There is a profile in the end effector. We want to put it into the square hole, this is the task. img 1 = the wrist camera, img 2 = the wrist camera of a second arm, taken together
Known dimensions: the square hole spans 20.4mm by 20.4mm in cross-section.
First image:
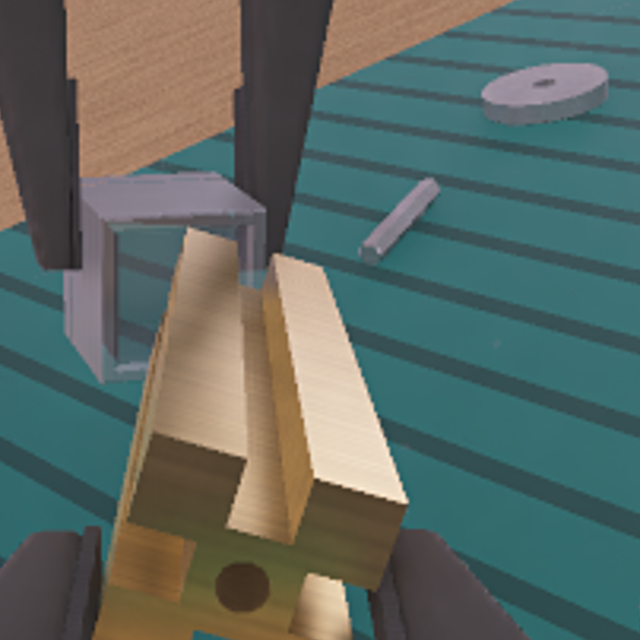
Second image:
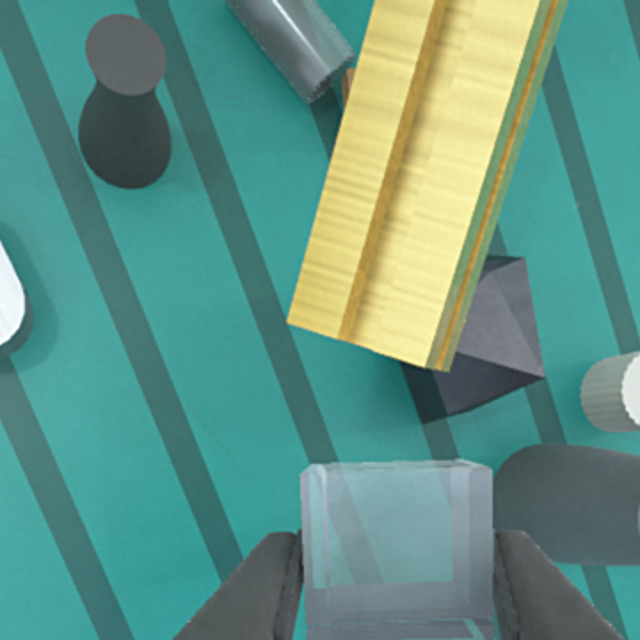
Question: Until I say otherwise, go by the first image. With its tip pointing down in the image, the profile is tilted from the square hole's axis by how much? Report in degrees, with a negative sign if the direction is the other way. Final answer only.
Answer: +7
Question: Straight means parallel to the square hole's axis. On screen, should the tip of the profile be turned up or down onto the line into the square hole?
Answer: up
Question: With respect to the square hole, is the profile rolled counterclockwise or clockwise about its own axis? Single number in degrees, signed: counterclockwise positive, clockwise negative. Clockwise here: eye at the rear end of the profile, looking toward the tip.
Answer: -16
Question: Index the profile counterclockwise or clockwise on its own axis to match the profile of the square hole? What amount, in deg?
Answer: Counterclockwise, 16 deg
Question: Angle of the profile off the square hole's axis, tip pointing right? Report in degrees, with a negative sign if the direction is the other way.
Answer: +18
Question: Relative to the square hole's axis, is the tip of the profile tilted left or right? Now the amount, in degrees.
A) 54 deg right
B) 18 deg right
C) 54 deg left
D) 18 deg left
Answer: B
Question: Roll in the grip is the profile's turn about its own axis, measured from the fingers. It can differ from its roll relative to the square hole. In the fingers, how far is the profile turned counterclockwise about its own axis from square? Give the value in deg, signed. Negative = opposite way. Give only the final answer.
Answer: -17
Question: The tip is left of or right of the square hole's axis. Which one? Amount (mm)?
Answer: Right, 2 mm
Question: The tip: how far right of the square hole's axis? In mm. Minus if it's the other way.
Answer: +2
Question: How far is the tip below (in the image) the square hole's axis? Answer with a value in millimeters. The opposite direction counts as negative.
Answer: -2
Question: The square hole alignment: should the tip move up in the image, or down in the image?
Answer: Down
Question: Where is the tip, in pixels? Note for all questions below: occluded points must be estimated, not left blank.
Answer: (235, 314)
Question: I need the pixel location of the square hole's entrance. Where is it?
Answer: (184, 298)
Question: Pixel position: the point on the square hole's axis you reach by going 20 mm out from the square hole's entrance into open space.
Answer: (225, 339)
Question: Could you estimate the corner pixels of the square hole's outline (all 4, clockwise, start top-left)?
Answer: (120, 236), (249, 229), (244, 356), (120, 366)
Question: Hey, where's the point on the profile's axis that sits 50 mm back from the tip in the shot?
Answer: (237, 401)
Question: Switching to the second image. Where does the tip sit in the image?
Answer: (373, 349)
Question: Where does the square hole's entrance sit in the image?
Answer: (391, 465)
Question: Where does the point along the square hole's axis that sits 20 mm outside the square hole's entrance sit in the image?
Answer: (388, 329)
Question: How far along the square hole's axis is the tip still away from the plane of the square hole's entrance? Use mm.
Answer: 17 mm
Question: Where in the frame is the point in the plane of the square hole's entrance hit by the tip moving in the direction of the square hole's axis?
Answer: (376, 466)
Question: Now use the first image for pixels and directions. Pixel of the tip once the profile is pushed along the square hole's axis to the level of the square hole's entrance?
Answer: (199, 281)
